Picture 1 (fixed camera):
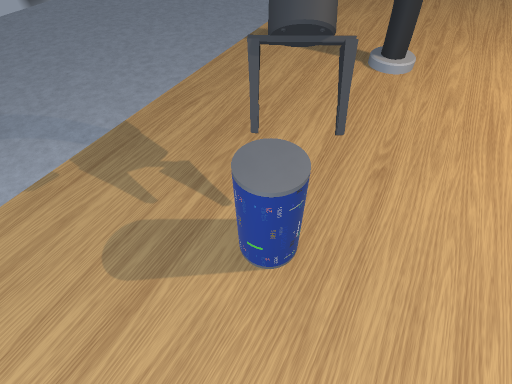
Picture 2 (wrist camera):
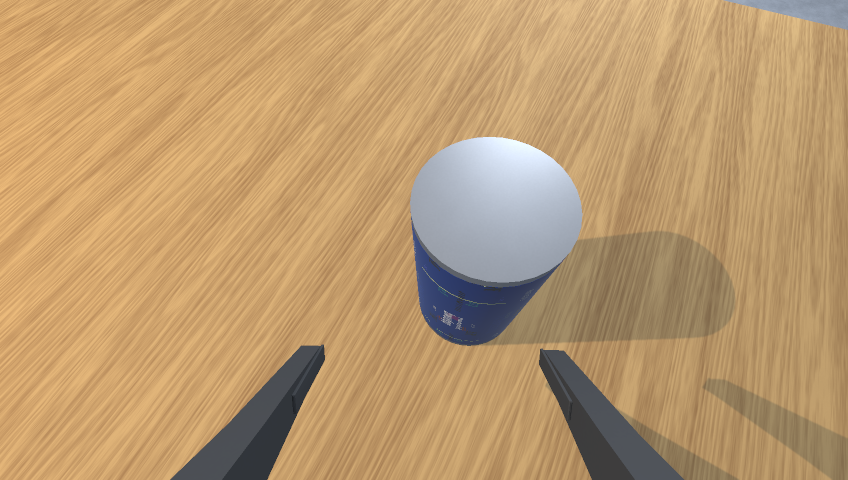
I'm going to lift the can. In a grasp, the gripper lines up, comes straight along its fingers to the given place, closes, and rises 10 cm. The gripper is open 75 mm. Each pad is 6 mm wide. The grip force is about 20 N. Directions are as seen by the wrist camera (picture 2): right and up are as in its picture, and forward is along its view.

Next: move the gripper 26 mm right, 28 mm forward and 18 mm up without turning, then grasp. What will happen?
It slips out as the fingers close.

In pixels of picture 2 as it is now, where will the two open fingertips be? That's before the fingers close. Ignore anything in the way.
[403, 289] and [579, 292]

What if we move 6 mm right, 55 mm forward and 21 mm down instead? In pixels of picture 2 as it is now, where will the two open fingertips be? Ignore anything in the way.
[366, 360] and [515, 363]

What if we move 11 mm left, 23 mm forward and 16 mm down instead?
[314, 372] and [495, 376]

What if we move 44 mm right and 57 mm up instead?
[449, 190] and [665, 192]

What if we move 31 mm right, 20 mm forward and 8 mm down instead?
[414, 356] and [599, 360]

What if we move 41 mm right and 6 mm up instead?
[441, 334] and [657, 337]

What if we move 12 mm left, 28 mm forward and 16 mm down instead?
[316, 369] and [490, 372]

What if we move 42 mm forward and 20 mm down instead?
[349, 366] and [510, 369]

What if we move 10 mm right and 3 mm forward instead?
[355, 349] and [565, 353]
